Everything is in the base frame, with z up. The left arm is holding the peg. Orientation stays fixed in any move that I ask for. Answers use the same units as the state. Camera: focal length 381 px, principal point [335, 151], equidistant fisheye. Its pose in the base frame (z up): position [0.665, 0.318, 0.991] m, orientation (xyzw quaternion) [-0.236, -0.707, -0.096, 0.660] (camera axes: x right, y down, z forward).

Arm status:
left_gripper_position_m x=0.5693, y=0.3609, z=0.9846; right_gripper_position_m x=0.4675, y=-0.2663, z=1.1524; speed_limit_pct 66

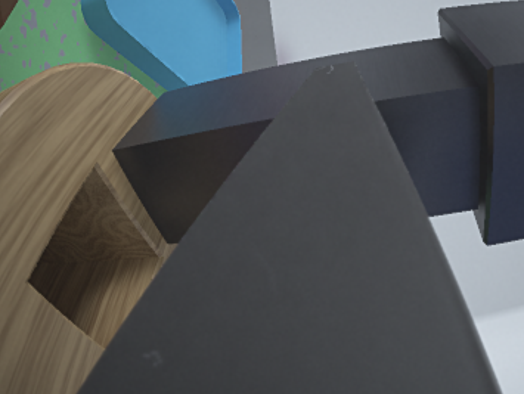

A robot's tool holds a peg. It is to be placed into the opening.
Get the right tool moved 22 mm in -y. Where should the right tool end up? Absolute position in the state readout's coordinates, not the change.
x=0.4675, y=-0.2883, z=1.1524

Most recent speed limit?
66%
